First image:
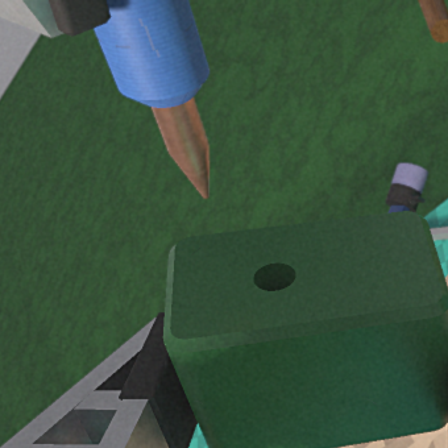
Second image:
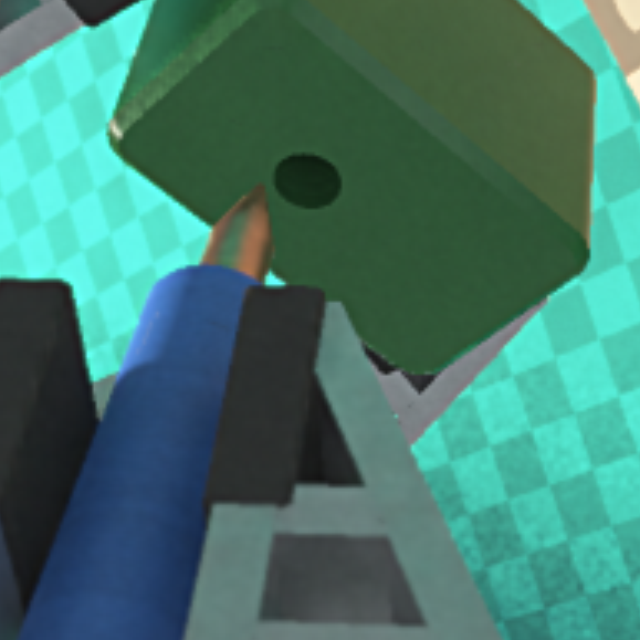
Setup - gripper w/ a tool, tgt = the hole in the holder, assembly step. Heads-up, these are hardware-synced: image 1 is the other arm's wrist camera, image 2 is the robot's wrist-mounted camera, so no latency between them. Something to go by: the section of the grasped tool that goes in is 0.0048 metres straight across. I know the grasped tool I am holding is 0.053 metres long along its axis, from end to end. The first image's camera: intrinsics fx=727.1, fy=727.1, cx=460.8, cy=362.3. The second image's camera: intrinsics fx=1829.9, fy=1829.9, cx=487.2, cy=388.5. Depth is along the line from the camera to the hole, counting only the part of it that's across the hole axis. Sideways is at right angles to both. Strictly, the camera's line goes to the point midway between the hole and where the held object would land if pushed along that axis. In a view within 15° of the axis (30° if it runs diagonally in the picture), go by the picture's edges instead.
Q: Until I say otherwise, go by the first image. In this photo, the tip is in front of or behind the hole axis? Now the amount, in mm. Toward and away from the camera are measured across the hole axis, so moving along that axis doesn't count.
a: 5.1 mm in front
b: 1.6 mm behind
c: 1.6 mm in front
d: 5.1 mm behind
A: d
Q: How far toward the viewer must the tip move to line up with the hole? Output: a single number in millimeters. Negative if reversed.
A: 5.1
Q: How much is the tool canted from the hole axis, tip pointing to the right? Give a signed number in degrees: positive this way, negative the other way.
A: 2.7
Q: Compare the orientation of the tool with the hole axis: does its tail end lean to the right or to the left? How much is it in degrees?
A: 2.7° left
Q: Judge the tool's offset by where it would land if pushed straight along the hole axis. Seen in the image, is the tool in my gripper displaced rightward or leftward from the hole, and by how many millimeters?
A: Leftward, 5.8 mm
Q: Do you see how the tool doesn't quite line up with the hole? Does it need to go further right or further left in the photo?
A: It needs to go further right.
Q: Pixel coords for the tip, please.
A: (206, 196)
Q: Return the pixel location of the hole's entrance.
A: (274, 276)
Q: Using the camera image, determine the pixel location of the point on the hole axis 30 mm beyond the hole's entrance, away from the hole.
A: (224, 60)
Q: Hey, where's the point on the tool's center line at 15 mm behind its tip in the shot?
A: (166, 84)
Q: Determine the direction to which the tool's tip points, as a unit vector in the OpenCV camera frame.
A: [0.03, 0.66, 0.75]
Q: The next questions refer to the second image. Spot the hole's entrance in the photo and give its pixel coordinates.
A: (307, 181)
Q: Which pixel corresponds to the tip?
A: (260, 187)
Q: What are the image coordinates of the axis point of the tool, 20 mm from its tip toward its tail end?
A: (203, 360)
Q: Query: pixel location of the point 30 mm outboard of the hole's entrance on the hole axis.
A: (248, 442)
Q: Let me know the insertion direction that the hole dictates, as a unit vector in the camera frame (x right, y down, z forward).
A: [0.07, -0.69, 0.72]
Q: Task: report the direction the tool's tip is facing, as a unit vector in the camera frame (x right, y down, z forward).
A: [0.10, -0.66, 0.74]
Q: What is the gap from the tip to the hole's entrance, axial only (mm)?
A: 10.8
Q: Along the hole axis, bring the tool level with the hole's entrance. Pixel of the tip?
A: (282, 103)
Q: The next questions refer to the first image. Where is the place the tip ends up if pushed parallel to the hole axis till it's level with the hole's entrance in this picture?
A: (225, 262)
